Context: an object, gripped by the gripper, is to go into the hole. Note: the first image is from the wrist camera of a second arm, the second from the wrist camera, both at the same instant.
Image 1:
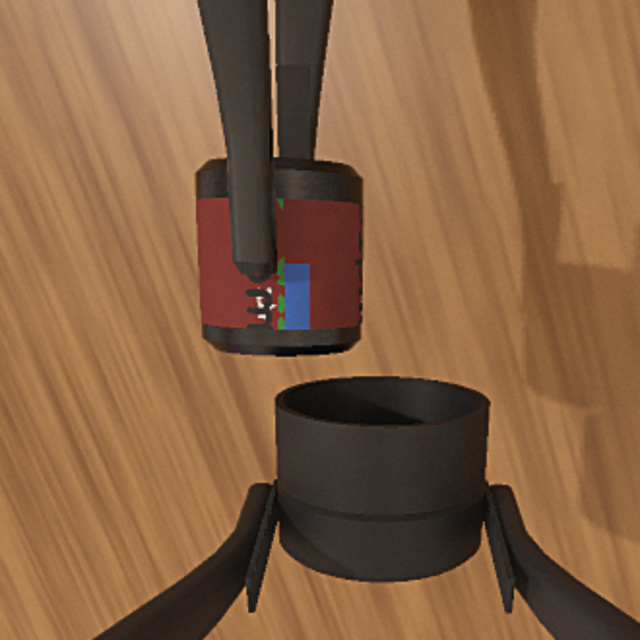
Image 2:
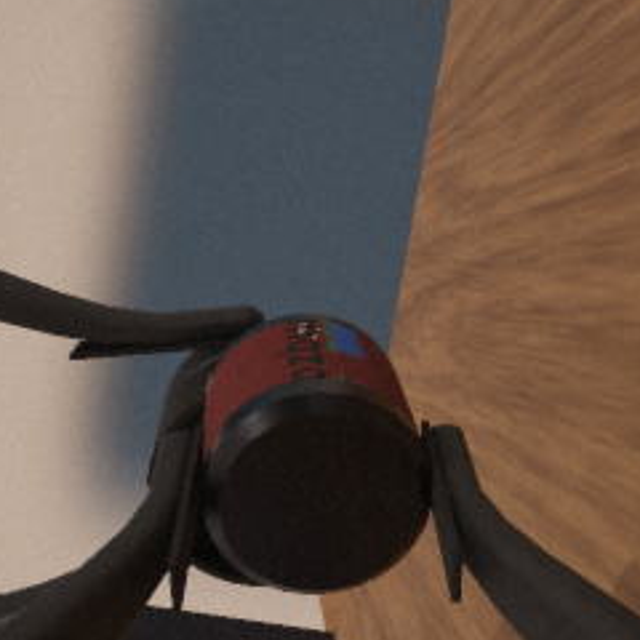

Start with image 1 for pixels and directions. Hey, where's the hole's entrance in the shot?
(382, 398)
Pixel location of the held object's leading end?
(283, 347)
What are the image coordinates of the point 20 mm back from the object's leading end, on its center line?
(281, 235)
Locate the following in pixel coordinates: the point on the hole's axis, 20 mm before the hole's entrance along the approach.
(384, 283)
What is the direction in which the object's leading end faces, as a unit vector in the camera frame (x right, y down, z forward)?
[-0.02, 0.96, 0.28]
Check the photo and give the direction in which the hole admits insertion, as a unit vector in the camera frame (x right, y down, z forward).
[-0.02, 0.94, 0.33]
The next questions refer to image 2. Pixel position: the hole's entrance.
(264, 490)
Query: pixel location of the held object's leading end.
(302, 400)
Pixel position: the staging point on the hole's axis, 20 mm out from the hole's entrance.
(262, 556)
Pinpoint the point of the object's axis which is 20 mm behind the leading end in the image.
(313, 462)
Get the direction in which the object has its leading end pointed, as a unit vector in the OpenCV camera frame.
[-0.11, -0.43, 0.90]
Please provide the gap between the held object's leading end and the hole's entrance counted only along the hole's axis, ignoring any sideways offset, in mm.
7.3 mm
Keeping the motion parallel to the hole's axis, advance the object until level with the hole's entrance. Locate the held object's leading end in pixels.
(302, 381)
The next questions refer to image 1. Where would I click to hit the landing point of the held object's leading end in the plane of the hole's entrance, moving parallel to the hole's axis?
(284, 386)
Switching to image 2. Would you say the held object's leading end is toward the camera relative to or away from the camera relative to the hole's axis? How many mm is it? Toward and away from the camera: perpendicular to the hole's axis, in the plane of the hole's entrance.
Toward, 19.7 mm
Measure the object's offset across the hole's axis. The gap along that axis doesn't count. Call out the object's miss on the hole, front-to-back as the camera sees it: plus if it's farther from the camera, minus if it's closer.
-19.7 mm
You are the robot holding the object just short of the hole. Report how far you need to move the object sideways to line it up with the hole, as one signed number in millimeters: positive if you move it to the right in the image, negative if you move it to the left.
-6.0 mm
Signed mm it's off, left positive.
-6.0 mm
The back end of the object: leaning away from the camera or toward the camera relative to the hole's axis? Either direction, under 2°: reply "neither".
neither
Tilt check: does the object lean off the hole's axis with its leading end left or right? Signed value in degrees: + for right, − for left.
-3.1
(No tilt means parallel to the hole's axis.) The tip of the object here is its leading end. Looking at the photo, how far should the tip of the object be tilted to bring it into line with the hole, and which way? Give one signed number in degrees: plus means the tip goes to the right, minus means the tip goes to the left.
3.1°
